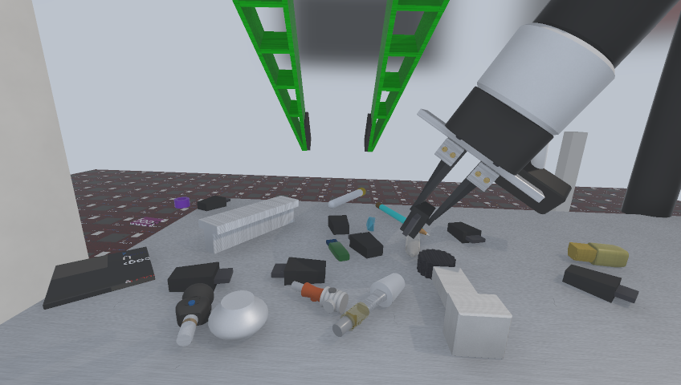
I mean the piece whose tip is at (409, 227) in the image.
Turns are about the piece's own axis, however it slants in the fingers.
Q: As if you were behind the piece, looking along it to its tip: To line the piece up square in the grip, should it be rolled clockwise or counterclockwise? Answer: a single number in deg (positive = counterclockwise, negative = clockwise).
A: 7
